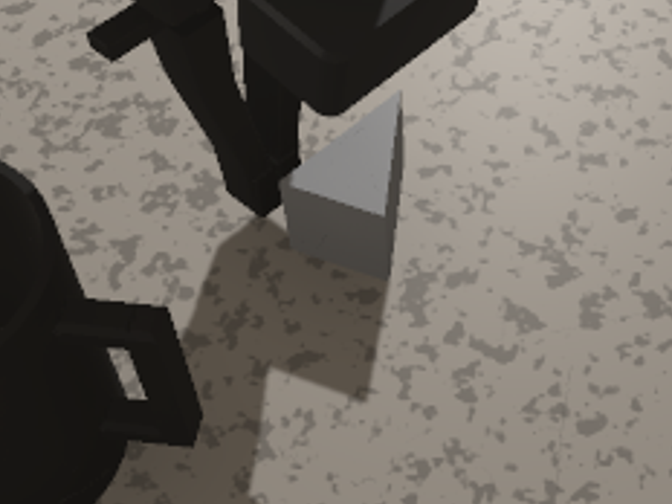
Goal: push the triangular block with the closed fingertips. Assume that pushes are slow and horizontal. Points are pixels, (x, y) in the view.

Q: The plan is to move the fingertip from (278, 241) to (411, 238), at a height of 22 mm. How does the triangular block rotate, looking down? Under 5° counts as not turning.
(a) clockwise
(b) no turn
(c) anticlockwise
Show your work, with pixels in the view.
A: In the view, it goes mostly right.
The center of mass is at (359, 195). Projected to the push's height, it's at (358, 187).
The push's line passes below the center of mass.
Pushing right, below the center of mass, turns it counterclockwise.
Answer: c
